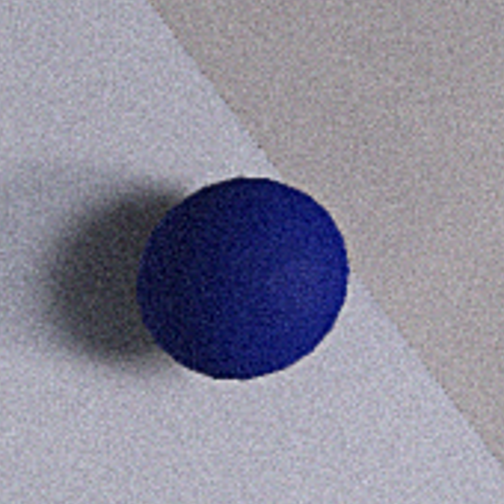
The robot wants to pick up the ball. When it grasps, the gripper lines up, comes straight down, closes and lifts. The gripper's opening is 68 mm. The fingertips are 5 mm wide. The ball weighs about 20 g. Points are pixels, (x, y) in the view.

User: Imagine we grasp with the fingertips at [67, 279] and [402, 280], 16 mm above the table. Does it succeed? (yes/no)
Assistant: yes
